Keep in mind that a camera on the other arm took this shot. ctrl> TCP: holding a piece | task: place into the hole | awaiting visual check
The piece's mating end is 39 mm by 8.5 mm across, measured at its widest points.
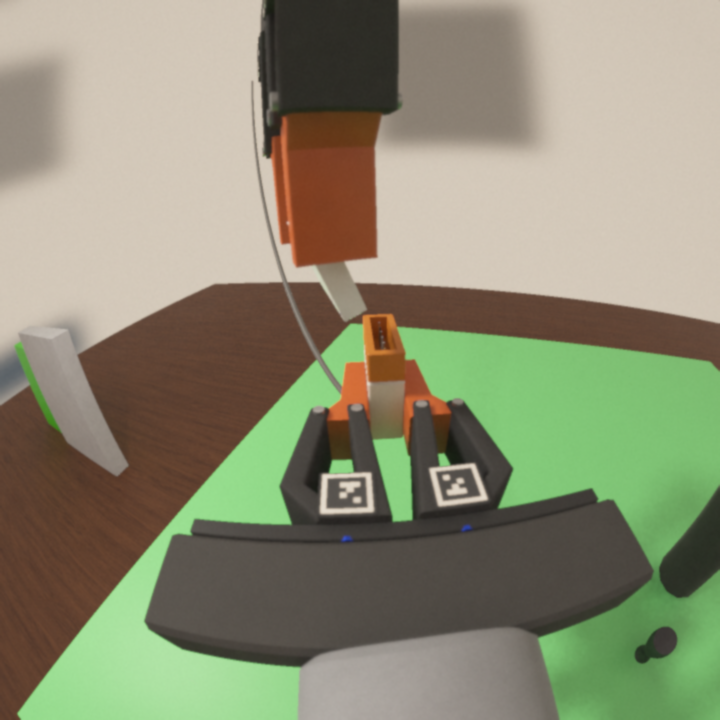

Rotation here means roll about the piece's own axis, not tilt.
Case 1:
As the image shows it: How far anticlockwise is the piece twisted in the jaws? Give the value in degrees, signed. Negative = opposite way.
-1
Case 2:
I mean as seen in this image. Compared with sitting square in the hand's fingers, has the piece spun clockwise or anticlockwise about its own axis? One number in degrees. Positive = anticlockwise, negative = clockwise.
-1
